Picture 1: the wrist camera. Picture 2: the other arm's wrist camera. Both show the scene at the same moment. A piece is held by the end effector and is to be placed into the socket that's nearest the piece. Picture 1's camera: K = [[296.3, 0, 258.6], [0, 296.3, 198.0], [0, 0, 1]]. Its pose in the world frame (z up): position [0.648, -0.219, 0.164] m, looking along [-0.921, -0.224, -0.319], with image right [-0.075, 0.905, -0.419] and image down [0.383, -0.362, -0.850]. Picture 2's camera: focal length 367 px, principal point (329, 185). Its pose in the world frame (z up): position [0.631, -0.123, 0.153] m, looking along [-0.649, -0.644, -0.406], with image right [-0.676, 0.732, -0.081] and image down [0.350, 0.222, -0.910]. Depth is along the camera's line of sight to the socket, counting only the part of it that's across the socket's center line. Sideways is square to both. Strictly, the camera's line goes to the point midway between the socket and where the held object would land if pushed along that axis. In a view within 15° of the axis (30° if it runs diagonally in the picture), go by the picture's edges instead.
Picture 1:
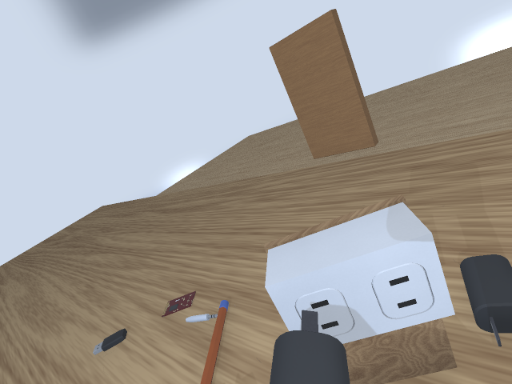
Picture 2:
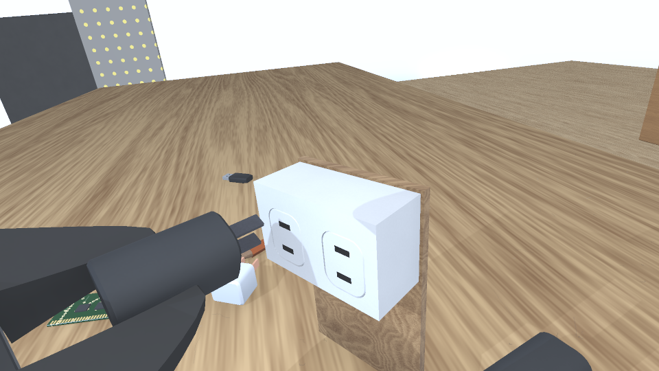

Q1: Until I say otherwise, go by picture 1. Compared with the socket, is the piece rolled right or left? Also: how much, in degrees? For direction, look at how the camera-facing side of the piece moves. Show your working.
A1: Across its leading end, its midline runs from (300, 322) to (316, 324)
Matched to the socket, that would run from (301, 324) to (315, 321)
So it's rolled about 26° right
Final answer: right, 26°

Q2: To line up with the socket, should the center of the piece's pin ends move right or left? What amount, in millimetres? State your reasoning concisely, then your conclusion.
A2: Leading end at (308, 323), socket at (324, 314)
Gap along the axis ≈ 9.6 mm
Pushed straight in, it lands at (306, 306)
Its miss has a component of 16.9 px left
Scale that way ≈ 2.28 px/mm
Offset = 16.9 / 2.28 = 7.4 mm
Final answer: right, 7.4 mm

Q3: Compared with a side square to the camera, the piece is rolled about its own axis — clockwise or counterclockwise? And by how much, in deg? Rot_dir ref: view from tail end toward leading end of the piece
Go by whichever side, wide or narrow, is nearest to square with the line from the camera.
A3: clockwise, 4°

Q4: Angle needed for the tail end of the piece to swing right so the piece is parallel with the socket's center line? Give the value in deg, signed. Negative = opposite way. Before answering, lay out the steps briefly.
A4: Leading end at (308, 323)
20 mm back along its center line: (308, 368)
If it were straight, that would be at (312, 367)
The difference has a component of 4.7 px left
At about 2.87 px/mm, that's 4.7 / 2.87 = 1.6 mm
Its tail end leans asin(1.6 / 20) = 5° that way, so its leading end points right
Final answer: 5

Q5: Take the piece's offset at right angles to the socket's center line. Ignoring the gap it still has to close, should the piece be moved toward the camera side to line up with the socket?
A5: No
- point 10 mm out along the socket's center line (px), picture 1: (328, 332)
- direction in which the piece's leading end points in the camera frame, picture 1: [0.15, -0.41, 0.90]
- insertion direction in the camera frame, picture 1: [0.07, -0.38, 0.92]
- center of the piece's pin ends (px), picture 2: (259, 229)
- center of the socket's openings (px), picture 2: (286, 237)
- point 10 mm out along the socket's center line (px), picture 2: (269, 247)
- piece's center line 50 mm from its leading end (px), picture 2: (141, 284)
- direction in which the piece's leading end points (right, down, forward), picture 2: [0.74, -0.33, 0.59]
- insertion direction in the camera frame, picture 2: [0.68, -0.35, 0.65]
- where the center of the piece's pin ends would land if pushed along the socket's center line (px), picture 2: (275, 220)

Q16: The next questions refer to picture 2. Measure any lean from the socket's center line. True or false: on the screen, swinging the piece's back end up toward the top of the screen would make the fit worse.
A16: True

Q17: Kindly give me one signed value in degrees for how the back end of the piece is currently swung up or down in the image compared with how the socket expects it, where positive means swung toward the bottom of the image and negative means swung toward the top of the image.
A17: -3°
